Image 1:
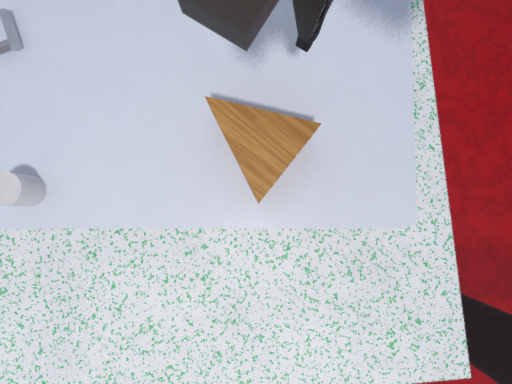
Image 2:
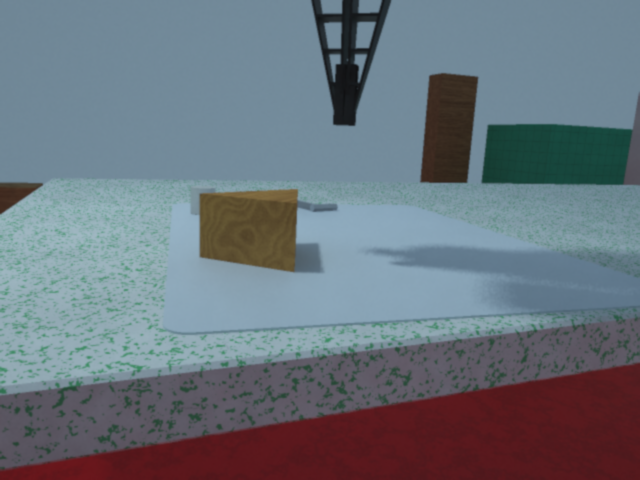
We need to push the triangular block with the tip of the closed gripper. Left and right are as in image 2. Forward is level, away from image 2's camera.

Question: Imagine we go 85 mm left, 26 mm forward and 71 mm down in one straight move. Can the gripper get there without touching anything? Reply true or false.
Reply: false
